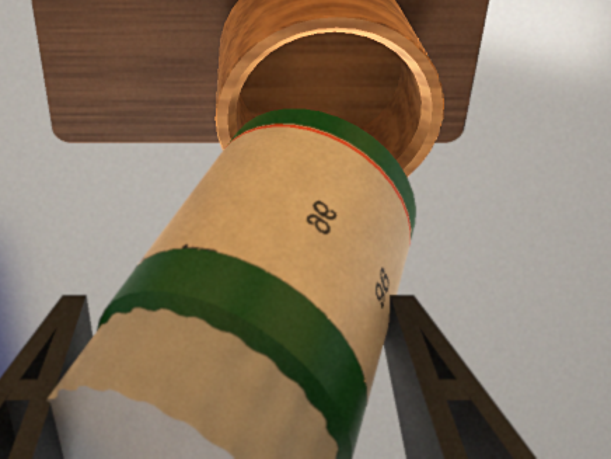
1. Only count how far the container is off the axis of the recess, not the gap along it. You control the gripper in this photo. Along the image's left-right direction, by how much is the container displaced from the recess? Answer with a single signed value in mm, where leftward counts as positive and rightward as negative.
+5.5 mm
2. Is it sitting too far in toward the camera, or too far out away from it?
Too far out away from it
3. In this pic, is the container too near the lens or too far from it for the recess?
Too far
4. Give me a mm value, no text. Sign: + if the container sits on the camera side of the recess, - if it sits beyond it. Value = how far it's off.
-0.6
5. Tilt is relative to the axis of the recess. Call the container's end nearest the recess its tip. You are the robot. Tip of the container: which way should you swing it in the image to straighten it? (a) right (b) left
b
